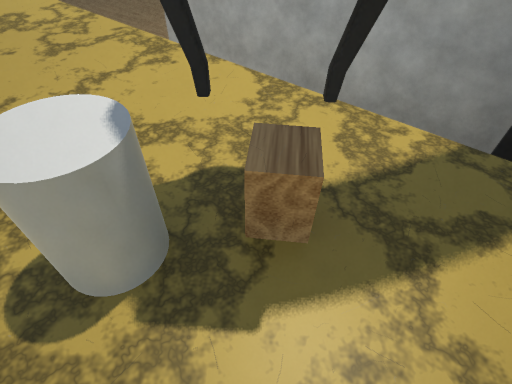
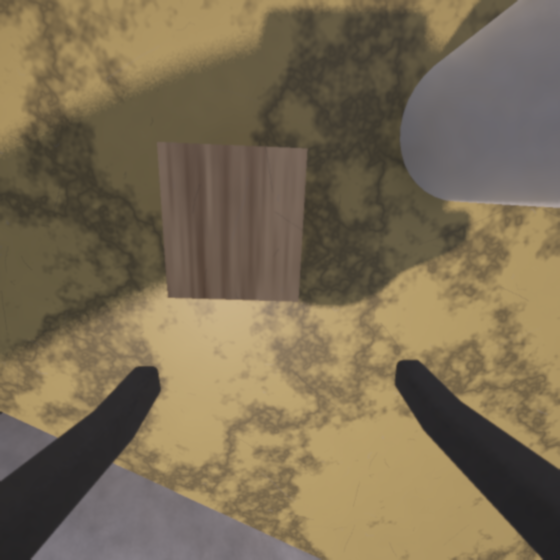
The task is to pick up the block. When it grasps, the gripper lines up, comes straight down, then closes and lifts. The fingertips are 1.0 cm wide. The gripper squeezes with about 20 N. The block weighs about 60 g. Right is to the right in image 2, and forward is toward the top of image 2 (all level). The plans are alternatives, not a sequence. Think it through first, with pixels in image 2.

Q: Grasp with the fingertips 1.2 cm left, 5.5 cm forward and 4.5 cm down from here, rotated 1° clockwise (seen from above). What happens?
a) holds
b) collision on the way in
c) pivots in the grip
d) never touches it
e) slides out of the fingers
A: Open fingertips: (155, 193) and (337, 193)
Their height above the table: 1.8 cm
Way in: clear.
The fingers overlap it by 3.9 cm from their tips.
Width at the pads: 3.9 cm
Once gripped, the pads press on it head-on.
Weight: about 60 g
Center of mass: (242, 219), 0.9 cm horizontally from the middle of where it's gripped
The pads can hold that.
Answer: a

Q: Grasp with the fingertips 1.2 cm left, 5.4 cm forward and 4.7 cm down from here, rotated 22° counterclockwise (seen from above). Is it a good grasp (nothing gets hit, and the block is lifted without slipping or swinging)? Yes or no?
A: Open fingertips: (166, 230) and (329, 156)
Their height above the table: 1.6 cm
Way in: clear.
The fingers overlap it by 4.1 cm from their tips.
Width at the pads: 4.6 cm
Once gripped, the pads press on it about 15° from head-on.
Weight: about 60 g
Center of mass: (242, 219), 1.0 cm horizontally from the middle of where it's gripped
The pads can hold that.
Answer: Yes

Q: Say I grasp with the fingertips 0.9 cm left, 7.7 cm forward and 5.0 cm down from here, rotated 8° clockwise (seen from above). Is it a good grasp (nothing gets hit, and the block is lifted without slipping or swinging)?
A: Open fingertips: (160, 123) and (344, 146)
Their height above the table: 1.3 cm
Way in: clear.
Between the pads: nothing. They close 0.3 cm to the side of it.
Answer: No.
